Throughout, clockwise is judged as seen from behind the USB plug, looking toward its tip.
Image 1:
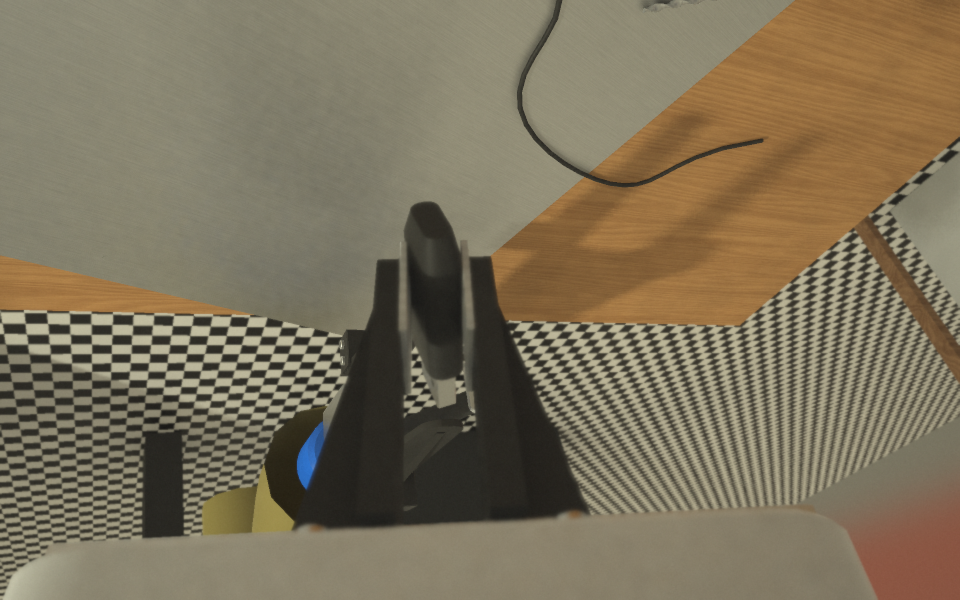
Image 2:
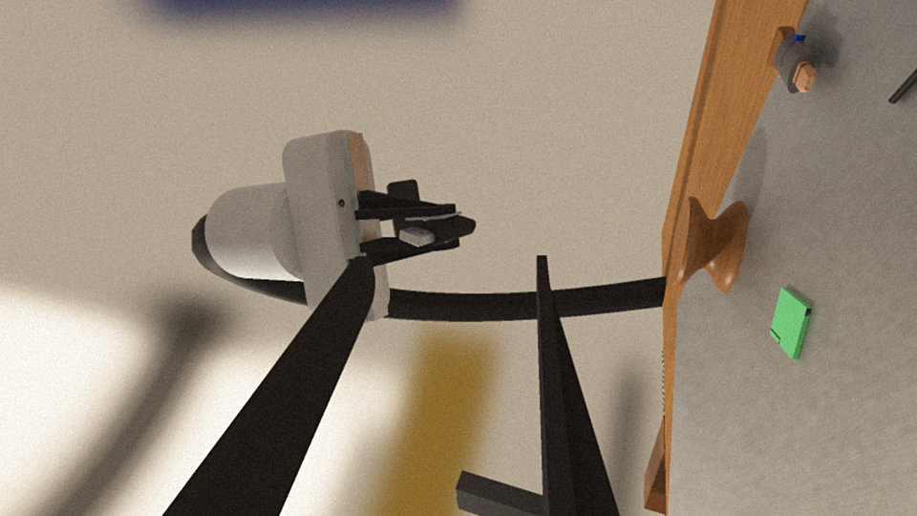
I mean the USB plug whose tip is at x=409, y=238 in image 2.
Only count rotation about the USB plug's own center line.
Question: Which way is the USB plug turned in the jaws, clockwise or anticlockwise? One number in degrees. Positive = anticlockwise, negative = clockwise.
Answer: 18
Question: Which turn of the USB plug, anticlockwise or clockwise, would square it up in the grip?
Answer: Clockwise
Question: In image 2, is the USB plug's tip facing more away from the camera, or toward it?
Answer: Toward
